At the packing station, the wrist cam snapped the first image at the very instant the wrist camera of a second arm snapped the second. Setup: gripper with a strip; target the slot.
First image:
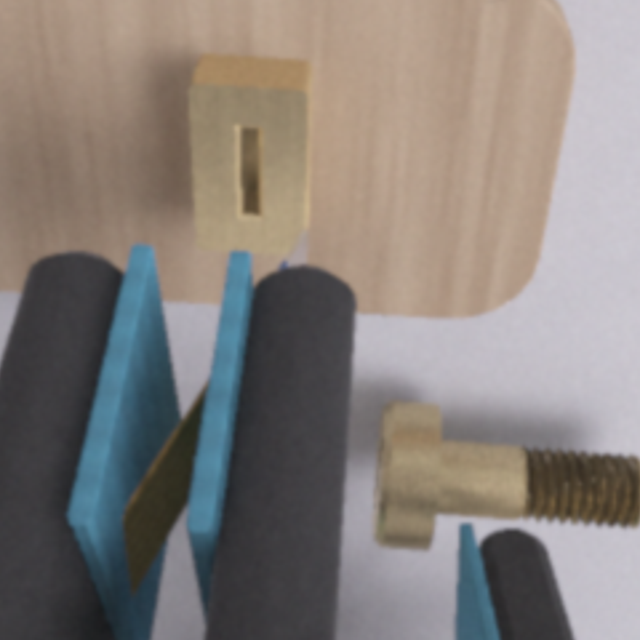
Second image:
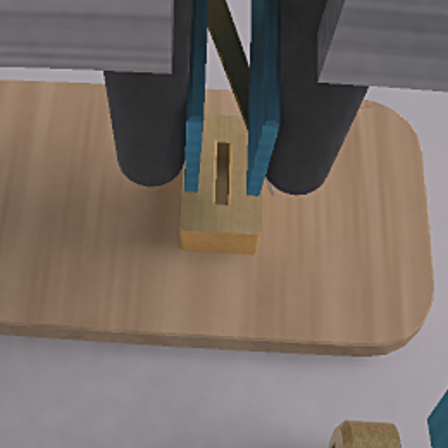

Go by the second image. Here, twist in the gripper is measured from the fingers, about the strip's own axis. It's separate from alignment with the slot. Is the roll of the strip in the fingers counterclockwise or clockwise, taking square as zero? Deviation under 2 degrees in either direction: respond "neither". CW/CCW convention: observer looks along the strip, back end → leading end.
neither
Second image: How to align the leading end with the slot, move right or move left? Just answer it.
Left
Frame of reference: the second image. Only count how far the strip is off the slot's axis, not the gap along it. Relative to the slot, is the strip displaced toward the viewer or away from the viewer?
Toward the viewer
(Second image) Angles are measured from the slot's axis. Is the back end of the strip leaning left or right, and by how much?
Left, 17°
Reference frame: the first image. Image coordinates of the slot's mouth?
(249, 174)
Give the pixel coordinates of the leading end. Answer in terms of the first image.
(304, 268)
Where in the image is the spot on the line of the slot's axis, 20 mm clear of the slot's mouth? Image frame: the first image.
(214, 338)
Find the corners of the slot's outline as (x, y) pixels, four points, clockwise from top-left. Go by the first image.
(239, 128), (258, 130), (259, 217), (240, 216)
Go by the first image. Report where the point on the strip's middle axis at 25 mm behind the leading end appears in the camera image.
(157, 507)
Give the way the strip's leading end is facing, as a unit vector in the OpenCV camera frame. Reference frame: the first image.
[0.31, -0.57, 0.76]
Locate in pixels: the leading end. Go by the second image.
(272, 165)
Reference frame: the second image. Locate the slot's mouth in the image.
(222, 171)
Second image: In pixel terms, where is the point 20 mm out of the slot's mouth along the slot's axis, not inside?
(234, 65)
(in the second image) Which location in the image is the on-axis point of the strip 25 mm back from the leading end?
(219, 18)
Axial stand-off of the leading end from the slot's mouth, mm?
7.4 mm
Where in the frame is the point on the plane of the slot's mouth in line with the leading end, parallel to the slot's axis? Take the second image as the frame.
(266, 200)
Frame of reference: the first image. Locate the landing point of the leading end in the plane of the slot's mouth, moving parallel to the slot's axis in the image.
(311, 213)
